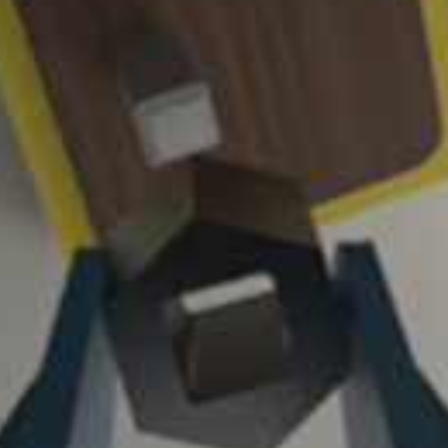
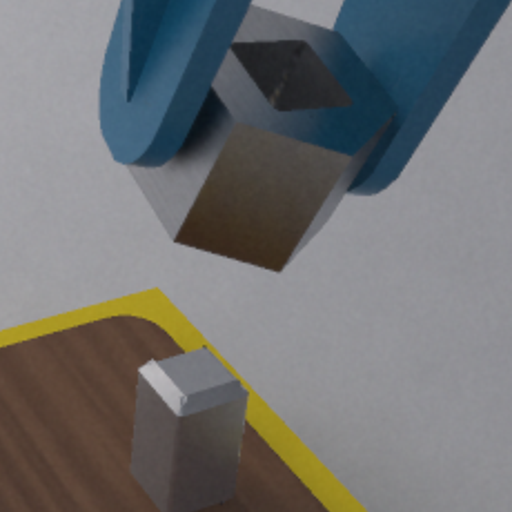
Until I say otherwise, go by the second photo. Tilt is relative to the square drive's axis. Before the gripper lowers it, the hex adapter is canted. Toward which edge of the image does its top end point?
Right

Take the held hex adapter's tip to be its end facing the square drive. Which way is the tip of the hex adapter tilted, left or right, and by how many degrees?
Left, 17 degrees

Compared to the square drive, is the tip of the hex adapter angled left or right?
Left.

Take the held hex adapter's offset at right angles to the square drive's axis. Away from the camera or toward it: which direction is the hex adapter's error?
Away from the camera.

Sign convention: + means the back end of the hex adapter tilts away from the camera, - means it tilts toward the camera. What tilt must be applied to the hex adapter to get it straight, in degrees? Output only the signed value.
+8

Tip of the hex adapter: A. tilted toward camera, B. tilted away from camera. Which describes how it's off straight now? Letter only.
B

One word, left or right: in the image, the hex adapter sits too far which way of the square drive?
right
